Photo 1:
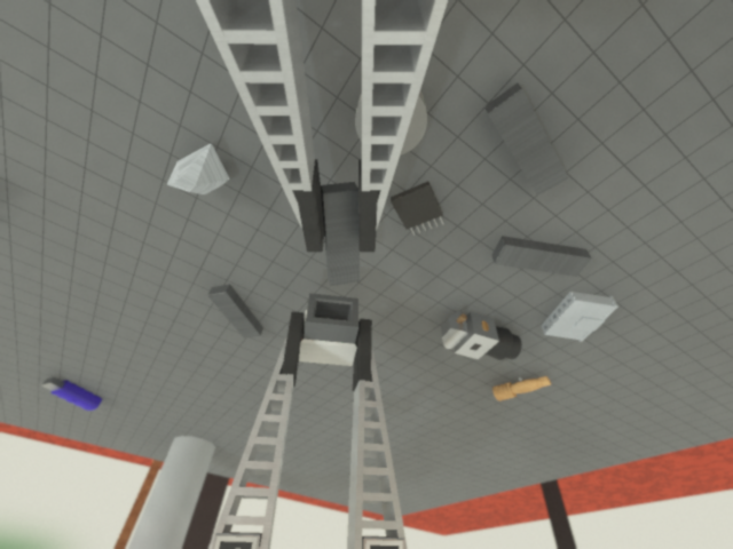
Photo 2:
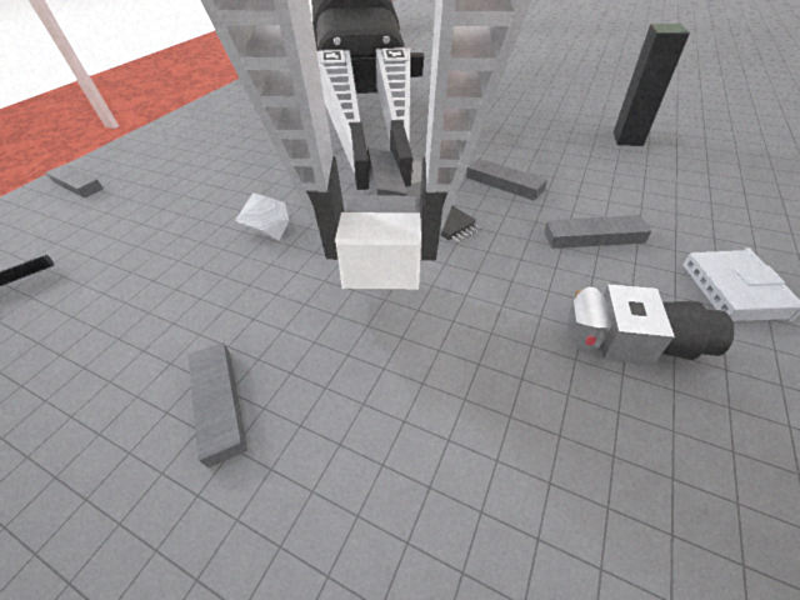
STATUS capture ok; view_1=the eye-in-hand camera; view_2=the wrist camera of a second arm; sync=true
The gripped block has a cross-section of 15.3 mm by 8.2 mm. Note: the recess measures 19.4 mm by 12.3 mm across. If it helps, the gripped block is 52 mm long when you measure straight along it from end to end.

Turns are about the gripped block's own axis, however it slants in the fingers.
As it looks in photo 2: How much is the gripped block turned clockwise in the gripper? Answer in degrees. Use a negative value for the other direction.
14
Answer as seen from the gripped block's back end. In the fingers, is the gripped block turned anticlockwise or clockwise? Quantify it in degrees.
14° anticlockwise
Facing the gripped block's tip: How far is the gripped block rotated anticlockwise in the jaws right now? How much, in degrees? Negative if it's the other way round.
-14
